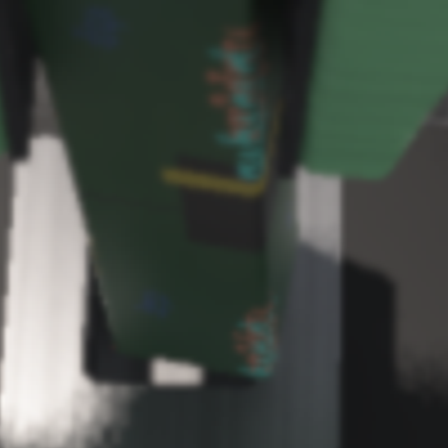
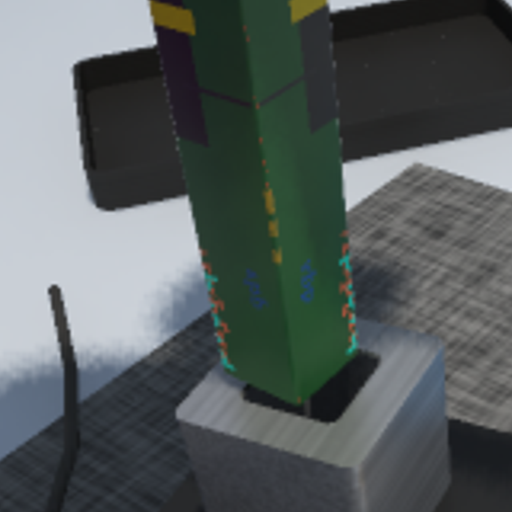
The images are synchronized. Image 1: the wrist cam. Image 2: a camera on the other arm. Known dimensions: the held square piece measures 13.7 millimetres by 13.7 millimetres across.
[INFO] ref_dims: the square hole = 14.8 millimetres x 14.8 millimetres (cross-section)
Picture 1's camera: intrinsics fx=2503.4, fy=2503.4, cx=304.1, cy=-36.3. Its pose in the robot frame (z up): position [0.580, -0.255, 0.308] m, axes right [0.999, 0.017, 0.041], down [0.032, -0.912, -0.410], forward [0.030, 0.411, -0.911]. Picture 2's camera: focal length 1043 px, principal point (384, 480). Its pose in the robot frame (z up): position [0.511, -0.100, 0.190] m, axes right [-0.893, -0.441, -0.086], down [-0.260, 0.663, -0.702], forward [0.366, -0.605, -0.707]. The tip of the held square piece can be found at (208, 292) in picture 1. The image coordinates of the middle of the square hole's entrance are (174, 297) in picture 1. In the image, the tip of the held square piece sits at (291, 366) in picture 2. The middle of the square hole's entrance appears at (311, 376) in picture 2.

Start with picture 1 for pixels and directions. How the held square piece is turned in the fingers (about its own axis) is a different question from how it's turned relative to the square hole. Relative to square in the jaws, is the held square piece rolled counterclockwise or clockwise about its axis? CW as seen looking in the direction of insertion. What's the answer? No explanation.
clockwise
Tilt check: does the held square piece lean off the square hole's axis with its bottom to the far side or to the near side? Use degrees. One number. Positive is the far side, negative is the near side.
0
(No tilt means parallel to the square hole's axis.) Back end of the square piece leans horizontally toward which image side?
Left
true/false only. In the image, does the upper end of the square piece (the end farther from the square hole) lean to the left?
true
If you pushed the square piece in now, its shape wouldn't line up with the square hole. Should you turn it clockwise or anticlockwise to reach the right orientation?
Turn it anticlockwise.
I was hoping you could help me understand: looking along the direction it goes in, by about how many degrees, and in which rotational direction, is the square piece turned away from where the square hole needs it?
9° clockwise
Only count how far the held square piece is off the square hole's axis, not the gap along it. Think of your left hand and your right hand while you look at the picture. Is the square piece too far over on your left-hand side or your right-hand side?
It's too far over on the right-hand side.
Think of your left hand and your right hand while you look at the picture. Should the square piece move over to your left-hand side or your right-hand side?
It should move over to the left-hand side.
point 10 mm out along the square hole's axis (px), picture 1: (173, 262)
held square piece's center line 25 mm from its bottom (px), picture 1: (196, 198)
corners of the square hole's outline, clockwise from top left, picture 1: (92, 213), (262, 218), (258, 384), (83, 379)
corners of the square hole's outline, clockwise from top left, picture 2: (292, 334), (383, 356), (333, 423), (238, 397)
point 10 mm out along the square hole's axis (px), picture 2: (301, 318)
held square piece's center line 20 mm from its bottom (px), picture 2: (274, 243)
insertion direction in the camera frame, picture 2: [0.09, 0.70, 0.71]
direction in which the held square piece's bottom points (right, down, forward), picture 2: [0.05, 0.69, 0.72]
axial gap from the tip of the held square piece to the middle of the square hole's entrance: 1 mm
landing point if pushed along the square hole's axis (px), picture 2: (293, 372)
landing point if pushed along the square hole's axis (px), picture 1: (208, 296)
